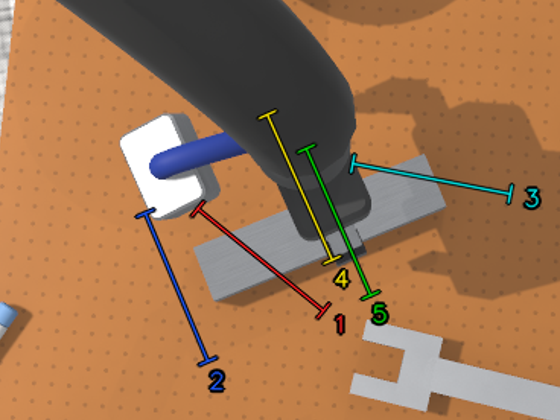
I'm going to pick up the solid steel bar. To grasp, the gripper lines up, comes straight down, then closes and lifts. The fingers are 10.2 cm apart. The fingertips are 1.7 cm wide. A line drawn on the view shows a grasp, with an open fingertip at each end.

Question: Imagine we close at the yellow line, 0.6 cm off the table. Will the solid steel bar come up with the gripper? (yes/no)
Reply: yes
